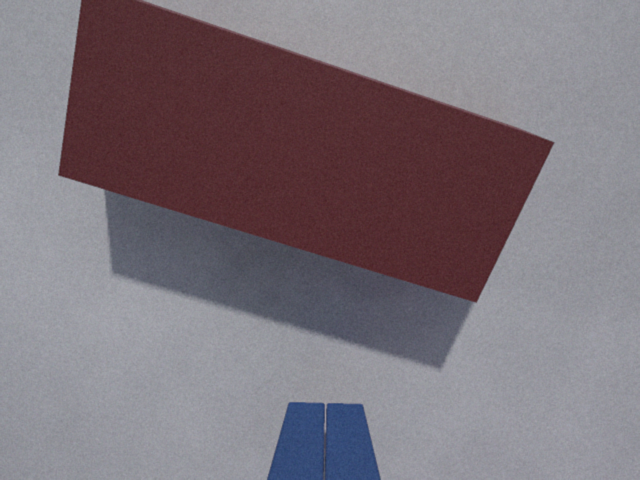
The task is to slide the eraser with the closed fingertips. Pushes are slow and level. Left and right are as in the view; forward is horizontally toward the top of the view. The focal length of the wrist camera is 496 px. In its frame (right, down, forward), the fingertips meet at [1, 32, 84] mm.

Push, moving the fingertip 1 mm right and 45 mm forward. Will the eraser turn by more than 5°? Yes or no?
Yes
